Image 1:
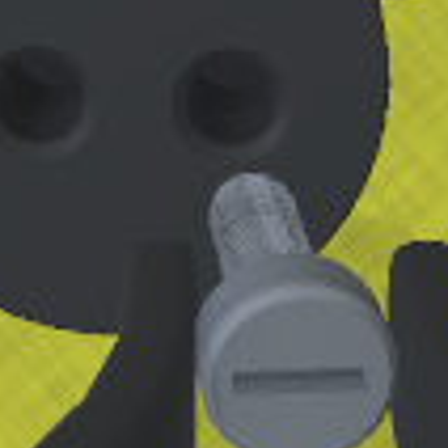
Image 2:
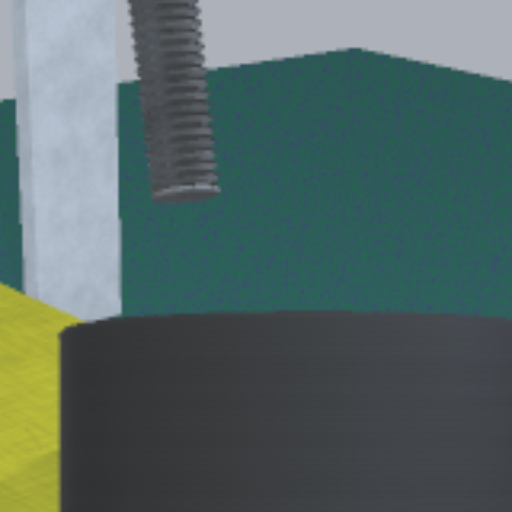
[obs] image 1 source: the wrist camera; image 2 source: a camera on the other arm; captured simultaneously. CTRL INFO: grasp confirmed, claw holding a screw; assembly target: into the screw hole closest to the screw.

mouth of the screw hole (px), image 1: [231, 106]
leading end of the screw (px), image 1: [251, 211]
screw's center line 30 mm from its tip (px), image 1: [292, 352]
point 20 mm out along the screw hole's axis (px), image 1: [227, 177]
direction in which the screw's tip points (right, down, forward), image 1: [-0.09, -0.35, 0.93]
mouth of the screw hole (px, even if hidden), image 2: [204, 334]
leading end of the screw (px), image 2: [186, 197]
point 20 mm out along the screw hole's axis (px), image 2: [204, 145]
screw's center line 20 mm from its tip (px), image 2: [164, 14]
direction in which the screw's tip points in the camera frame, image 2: [0.11, 0.99, 0.05]
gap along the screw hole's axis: 15.4 mm
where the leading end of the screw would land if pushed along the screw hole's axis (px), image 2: [186, 337]
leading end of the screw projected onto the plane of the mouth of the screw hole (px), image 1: [253, 155]

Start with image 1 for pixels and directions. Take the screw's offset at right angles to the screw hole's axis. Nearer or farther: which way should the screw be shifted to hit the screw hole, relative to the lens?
Nearer

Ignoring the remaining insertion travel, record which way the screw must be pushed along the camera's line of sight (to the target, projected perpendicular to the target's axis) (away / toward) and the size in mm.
Toward, 4.9 mm

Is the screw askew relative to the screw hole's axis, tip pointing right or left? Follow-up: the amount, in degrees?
left, 7 degrees

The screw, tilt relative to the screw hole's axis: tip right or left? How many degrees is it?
left, 7 degrees

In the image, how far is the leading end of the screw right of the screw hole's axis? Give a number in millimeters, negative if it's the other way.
2.3

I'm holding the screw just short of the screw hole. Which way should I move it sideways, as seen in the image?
Left.

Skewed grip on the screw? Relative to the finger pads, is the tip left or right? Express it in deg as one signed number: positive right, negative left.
-5

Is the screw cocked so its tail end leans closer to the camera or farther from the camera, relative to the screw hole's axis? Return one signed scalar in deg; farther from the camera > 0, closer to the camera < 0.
0
